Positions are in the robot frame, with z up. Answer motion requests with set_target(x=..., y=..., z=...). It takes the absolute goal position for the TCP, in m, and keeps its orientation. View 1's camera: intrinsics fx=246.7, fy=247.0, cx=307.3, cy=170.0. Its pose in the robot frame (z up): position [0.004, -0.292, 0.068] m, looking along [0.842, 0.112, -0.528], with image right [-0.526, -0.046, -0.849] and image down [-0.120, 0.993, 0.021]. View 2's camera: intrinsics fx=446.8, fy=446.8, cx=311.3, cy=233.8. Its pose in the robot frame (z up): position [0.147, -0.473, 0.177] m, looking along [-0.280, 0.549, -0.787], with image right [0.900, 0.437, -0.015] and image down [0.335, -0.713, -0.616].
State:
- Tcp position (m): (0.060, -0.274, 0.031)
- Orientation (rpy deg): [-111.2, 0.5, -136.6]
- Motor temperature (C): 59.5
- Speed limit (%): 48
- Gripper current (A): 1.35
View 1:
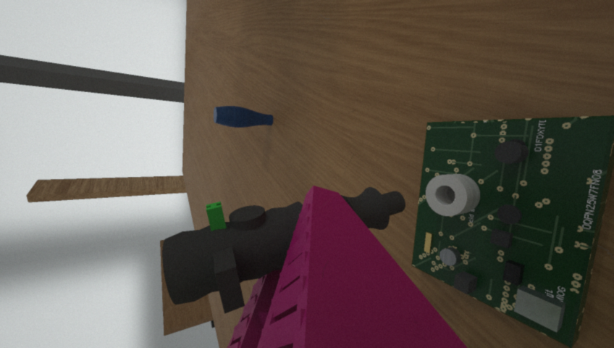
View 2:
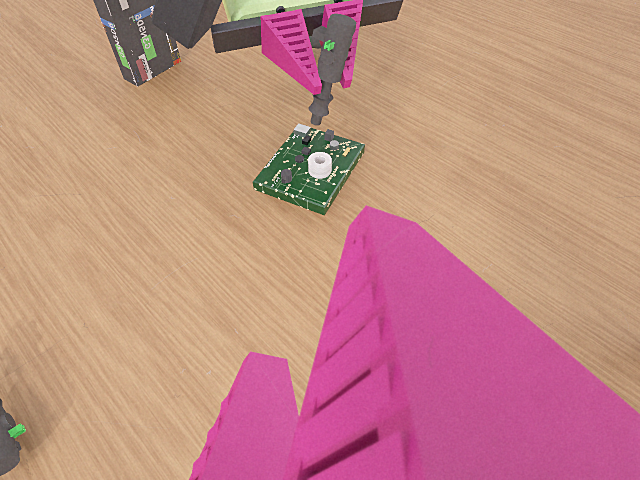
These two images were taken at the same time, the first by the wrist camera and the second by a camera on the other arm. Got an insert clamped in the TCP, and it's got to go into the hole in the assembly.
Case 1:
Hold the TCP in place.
set_target(x=0.060, y=-0.274, z=0.031)
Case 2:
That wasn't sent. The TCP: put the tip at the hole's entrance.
set_target(x=0.062, y=-0.273, z=0.001)
